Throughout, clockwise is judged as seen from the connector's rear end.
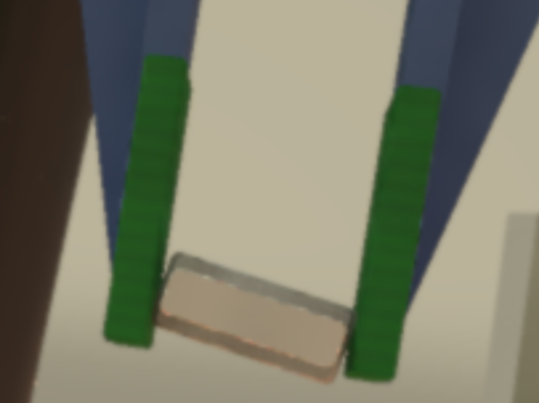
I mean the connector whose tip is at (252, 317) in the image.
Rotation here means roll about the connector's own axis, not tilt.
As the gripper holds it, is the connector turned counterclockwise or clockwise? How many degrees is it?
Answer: Counterclockwise, 10.4 degrees
